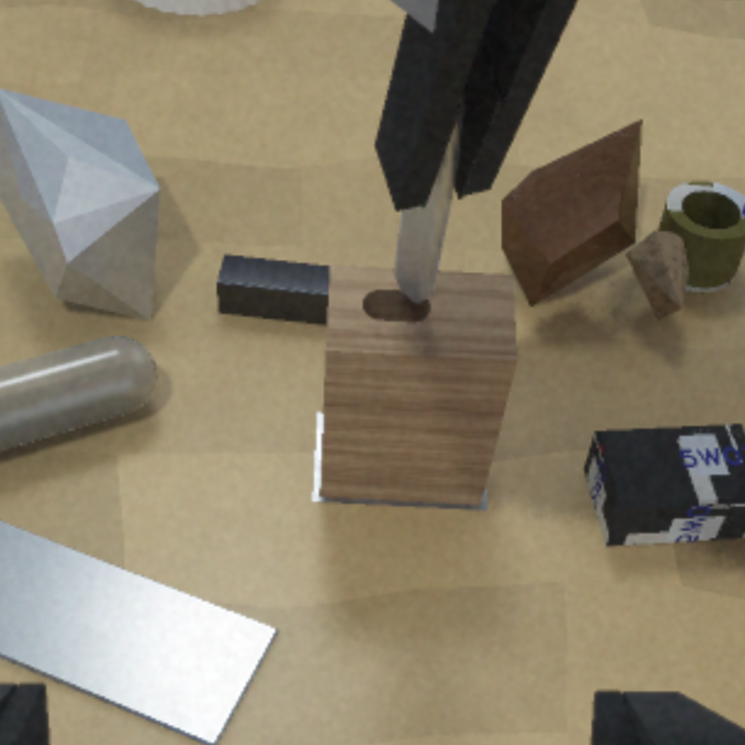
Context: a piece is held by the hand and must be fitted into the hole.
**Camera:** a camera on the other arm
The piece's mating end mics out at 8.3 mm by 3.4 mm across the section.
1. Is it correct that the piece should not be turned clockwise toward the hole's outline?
Yes

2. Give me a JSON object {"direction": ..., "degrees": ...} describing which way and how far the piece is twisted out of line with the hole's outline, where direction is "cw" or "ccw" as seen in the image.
{"direction": "cw", "degrees": 41}

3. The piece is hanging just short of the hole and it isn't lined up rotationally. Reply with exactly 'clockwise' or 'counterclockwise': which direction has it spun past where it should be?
clockwise

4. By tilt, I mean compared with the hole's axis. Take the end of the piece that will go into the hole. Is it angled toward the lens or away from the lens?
Away from the lens

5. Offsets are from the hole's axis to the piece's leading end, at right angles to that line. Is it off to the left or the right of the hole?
right

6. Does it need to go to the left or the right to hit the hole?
left

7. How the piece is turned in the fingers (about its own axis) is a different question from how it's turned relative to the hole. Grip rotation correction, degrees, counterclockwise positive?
-29°

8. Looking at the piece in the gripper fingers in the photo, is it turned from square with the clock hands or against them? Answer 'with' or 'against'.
against

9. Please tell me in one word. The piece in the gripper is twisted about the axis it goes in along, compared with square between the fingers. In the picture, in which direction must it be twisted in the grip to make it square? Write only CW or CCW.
CW

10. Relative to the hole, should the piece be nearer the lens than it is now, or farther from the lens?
Nearer
